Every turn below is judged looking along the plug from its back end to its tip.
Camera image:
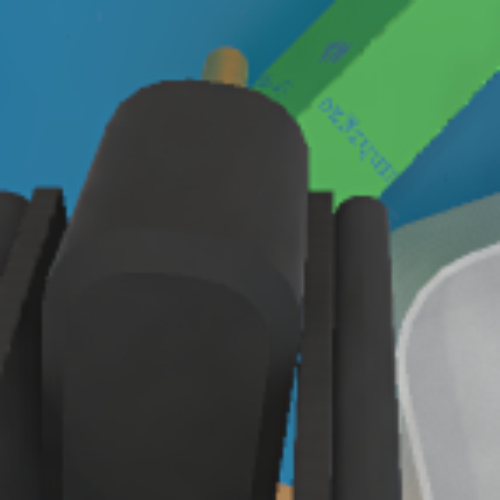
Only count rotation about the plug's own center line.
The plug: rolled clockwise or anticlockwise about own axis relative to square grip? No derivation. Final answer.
Clockwise
